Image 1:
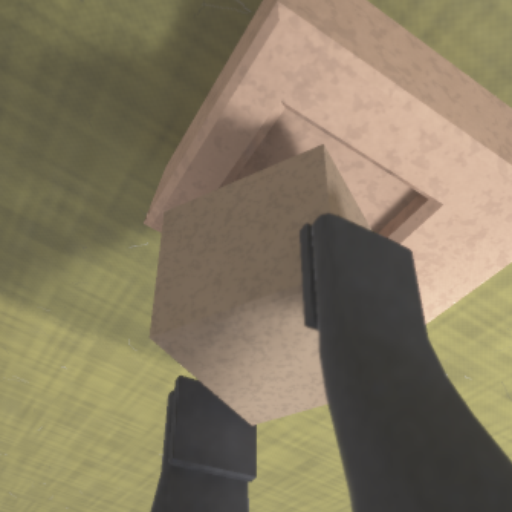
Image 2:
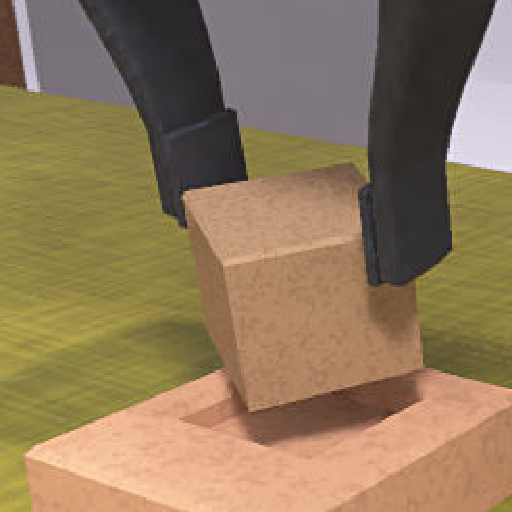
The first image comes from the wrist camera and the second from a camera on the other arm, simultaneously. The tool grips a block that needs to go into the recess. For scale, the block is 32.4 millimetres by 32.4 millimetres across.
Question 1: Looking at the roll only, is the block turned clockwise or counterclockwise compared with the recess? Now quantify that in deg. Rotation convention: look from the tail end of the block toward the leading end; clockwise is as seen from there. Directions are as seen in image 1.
32° clockwise

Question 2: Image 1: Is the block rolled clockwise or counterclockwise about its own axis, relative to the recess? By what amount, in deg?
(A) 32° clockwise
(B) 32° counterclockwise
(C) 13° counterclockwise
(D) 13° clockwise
A

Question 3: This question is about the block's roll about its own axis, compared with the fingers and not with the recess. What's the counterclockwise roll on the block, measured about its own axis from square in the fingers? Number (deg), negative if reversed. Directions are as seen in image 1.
-32

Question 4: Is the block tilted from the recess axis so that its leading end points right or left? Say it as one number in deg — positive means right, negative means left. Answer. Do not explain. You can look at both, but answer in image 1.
-10

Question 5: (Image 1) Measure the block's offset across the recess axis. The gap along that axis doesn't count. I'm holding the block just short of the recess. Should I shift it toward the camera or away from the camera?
I should shift it away from the camera.

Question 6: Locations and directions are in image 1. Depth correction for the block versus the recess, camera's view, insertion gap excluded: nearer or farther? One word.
farther

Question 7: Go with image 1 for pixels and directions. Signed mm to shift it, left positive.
-5.0 mm

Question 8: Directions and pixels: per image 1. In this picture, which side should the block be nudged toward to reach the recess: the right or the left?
It should be nudged toward the right.
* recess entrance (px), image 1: [311, 215]
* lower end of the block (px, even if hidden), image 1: [282, 234]
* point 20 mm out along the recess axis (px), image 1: [298, 288]
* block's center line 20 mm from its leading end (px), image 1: [284, 315]
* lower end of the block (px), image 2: [313, 353]
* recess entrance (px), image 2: [303, 400]
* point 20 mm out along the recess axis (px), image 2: [295, 301]
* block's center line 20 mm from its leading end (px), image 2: [300, 259]
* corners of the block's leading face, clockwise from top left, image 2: [213, 335], [366, 301], [418, 371], [253, 412]
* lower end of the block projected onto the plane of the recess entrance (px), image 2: [317, 390]
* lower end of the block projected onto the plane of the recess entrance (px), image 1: [288, 207]
